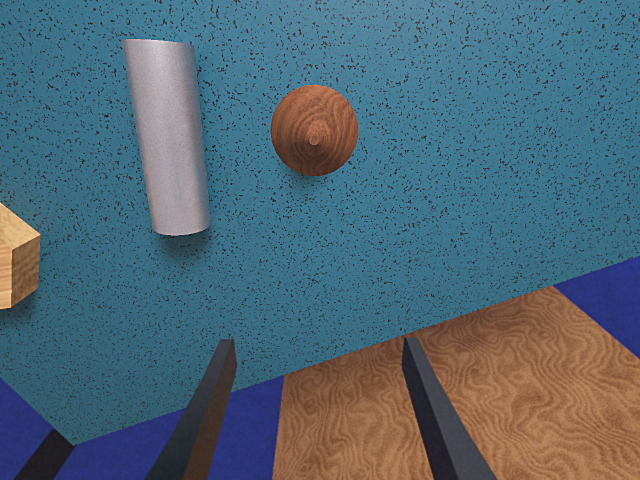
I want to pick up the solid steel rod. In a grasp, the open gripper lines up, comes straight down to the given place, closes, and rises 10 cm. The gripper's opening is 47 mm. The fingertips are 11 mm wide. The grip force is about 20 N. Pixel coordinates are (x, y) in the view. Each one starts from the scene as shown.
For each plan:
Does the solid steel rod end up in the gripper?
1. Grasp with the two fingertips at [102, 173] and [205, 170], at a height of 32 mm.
No.
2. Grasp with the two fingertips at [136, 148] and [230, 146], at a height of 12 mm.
Yes.
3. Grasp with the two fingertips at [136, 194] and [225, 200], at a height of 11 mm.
Yes.
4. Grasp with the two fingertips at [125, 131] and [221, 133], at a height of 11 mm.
Yes.
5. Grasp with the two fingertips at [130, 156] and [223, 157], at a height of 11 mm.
Yes.
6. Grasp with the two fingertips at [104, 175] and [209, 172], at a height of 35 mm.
No.
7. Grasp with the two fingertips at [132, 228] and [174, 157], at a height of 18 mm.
No.
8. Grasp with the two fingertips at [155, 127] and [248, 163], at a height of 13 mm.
No.
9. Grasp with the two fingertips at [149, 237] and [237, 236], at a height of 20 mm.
No.
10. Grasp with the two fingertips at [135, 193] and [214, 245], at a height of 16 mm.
No.
